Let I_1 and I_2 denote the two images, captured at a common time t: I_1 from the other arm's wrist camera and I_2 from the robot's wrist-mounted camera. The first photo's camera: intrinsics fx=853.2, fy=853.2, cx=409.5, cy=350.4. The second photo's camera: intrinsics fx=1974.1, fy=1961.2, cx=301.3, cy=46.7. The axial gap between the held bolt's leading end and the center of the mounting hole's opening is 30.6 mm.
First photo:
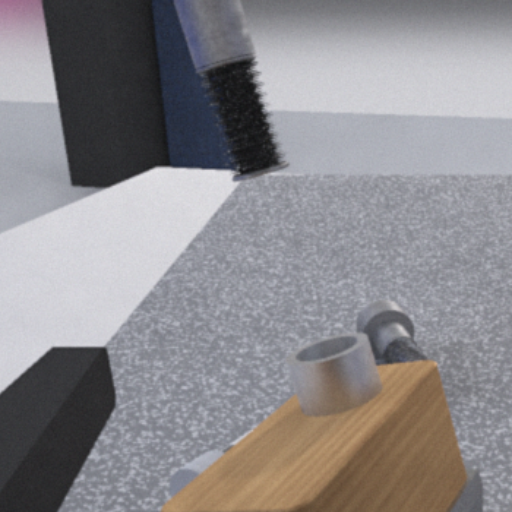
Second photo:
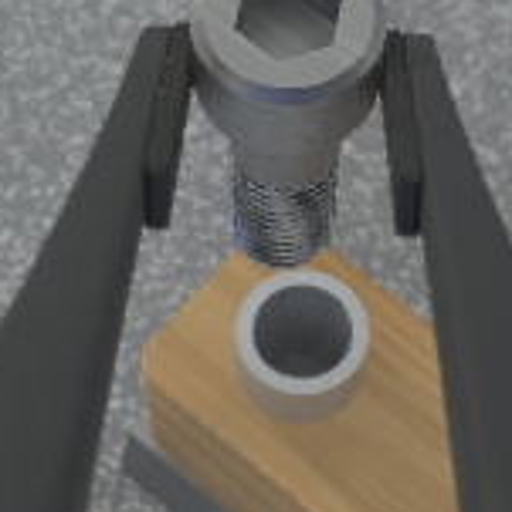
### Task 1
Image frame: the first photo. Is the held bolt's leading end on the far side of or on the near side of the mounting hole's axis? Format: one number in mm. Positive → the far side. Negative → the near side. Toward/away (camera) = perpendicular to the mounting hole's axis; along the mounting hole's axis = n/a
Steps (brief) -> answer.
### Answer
The first photo: tip at (261, 173), mounting hole at (326, 348)
The second photo: tip at (282, 225), mounting hole at (302, 331)
Let g be the gap along the axis, d the offset away from the first photo's camera, and s the offset to the right in the first photo
s ≈ -1.7 mm
In the first photo it looks 30.2 mm out along the axis: 0.96 g + 0.26 d = 30.2
In the second photo it looks -2.5 mm across the axis (right is positive): -1.0 d + 0.05 s = -2.5
Solving: g = 30.8 mm, d = 2.4 mm
So: 2.4
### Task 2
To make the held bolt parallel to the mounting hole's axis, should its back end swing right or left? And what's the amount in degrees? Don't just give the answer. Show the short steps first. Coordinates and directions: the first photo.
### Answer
Tip at (261, 173)
20 mm back along its center line: (221, 47)
If it were straight, that would be at (221, 47)
The difference has a component of 0.0 px left
At about 6.46 px/mm, that's 0.0 / 6.46 = 0.0 mm
Its back end leans asin(0.0 / 20) = 0° that way
So: 0 degrees
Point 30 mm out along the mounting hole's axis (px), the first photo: (273, 175)
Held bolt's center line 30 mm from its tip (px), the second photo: (286, 72)
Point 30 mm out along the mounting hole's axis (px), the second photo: (309, 214)
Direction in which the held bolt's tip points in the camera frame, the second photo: [-0.02, 0.50, 0.87]
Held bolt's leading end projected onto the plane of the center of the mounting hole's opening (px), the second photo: (278, 343)
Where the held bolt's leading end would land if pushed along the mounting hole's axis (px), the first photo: (316, 347)
